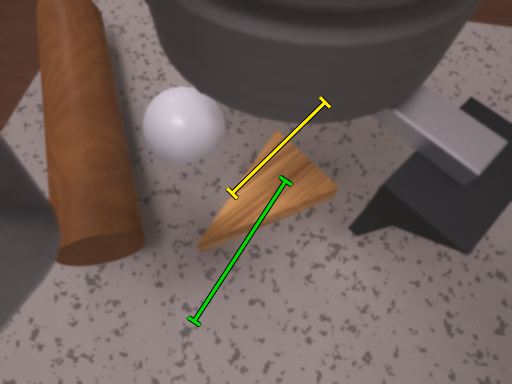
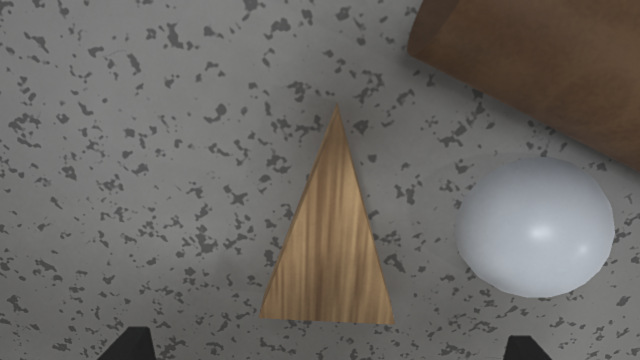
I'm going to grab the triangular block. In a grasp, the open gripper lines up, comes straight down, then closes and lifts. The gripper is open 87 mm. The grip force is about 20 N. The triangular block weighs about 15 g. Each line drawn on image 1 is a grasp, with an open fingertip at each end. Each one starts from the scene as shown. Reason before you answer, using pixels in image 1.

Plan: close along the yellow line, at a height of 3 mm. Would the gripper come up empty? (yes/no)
Open fingertips: [232, 193] and [325, 102]
Way in: a finger hits the triangular block at [231, 194].
Answer: yes

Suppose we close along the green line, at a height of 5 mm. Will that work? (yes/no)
Open fingertips: [194, 321] and [285, 180]
Way in: a finger hits the triangular block at [299, 173].
Answer: no
